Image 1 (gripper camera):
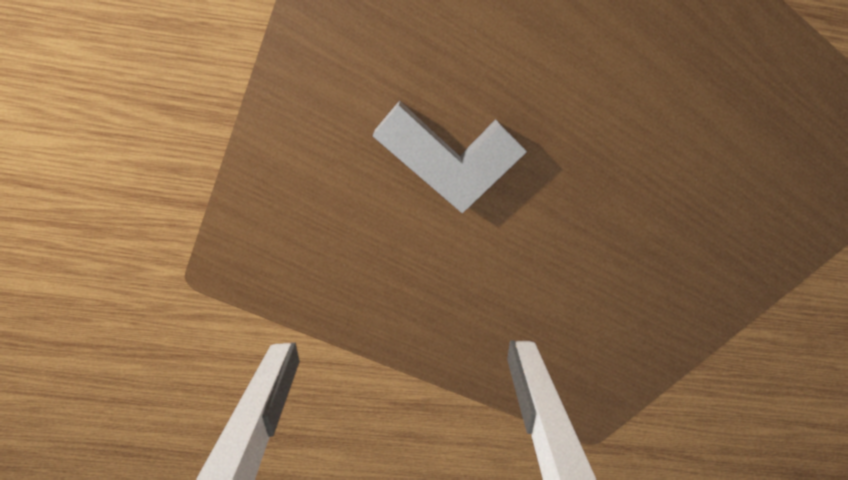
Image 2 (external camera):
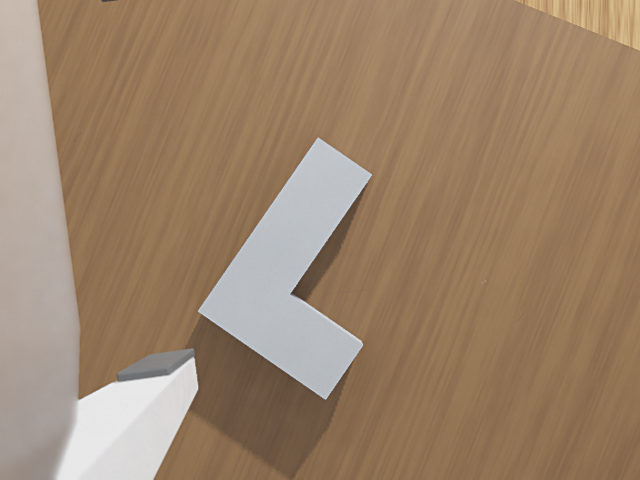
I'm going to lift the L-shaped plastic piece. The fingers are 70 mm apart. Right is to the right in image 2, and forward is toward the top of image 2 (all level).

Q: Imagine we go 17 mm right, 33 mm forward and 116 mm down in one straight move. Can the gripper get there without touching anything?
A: Yes.
